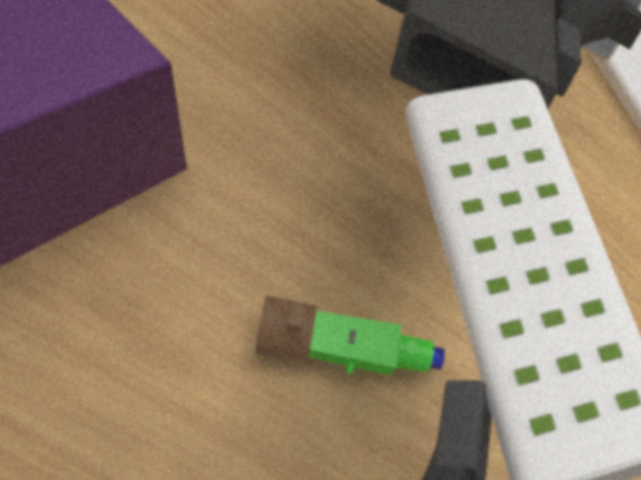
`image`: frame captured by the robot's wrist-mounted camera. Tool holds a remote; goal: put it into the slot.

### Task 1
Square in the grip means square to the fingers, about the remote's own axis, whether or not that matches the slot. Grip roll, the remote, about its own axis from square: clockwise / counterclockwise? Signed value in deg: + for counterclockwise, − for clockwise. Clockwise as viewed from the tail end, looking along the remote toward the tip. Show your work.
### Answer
Across its tip, its midline runs from (409, 118) to (535, 96)
Square in the fingers, that would run from (410, 119) to (535, 94)
So it's rolled about 2° clockwise
Answer: -2
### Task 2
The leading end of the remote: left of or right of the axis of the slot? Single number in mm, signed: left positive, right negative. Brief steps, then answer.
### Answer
Tip at (474, 106), slot at (475, 83)
Gap along the axis ≈ 12.1 mm
Pushed straight in, it lands at (476, 82)
Its miss has a component of 0.8 px right
Scale that way ≈ 3.56 px/mm
Offset = 0.8 / 3.56 = 0.2 mm
Answer: -0.2
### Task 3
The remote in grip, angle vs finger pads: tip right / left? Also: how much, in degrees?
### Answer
19° left
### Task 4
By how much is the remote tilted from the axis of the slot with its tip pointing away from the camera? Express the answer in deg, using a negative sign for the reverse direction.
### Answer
-5
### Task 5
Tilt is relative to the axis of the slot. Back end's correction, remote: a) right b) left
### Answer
b
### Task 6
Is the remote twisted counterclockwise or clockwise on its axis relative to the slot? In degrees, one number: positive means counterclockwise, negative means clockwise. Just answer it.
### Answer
29
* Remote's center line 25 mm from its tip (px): (496, 172)
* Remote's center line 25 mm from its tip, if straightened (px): (468, 162)
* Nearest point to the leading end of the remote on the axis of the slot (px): (473, 107)
